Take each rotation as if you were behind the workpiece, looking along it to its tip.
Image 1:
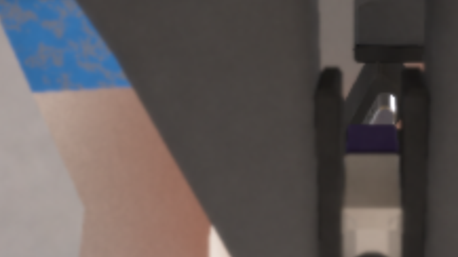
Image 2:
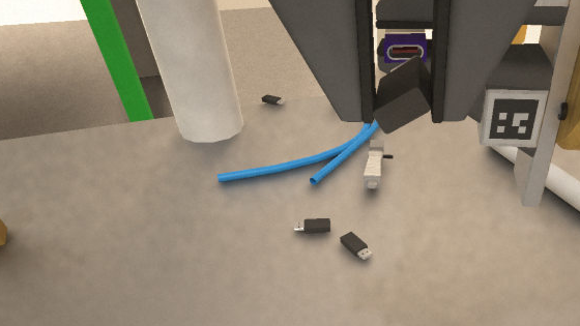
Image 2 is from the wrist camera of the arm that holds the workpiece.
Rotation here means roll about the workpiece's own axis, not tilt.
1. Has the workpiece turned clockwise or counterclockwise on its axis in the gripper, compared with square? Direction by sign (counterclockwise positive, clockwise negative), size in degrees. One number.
31
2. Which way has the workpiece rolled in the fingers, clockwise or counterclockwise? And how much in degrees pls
counterclockwise, 31°
